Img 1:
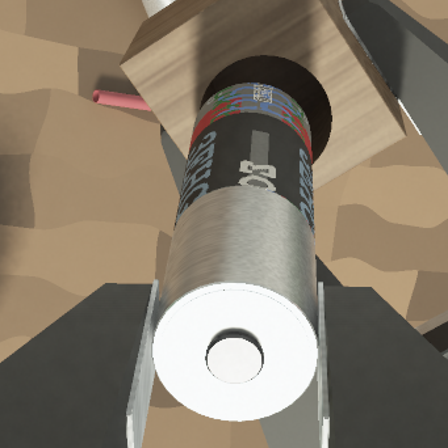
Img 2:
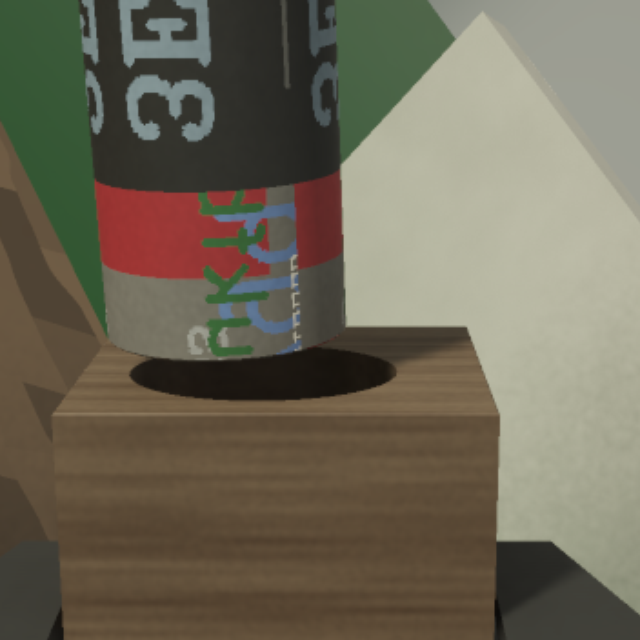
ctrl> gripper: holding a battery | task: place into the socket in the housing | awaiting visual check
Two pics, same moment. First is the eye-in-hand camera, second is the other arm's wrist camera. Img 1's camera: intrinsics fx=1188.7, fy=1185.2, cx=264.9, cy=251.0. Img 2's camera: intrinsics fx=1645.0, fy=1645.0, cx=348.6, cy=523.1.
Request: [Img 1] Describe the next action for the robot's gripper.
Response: Swing the battery's back end 4° to the near side, pivoting on its tip. Move the battery 2.0 mm right and 2.4 mm to the near side. Then slide it straight in.
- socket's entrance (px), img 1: (265, 120)
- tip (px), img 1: (251, 138)
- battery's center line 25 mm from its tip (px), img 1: (247, 199)
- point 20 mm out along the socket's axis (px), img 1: (261, 157)
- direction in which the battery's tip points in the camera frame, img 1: [0.02, -0.47, 0.88]
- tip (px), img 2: (227, 332)
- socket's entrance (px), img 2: (263, 371)
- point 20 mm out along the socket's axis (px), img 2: (260, 142)
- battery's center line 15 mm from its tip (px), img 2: (217, 160)
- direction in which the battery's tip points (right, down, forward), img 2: [0.03, 0.93, 0.36]
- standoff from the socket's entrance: 3.6 mm
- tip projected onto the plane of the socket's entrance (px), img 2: (228, 372)
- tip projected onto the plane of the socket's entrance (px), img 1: (252, 131)
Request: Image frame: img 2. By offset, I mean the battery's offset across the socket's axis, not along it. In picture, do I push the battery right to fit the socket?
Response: Yes
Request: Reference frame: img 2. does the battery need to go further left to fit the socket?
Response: no
